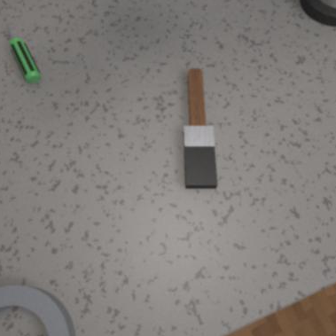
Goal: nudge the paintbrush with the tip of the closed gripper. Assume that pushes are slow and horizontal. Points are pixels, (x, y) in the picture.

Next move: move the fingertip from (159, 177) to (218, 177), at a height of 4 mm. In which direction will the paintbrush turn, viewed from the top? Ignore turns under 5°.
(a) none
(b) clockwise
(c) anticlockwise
c
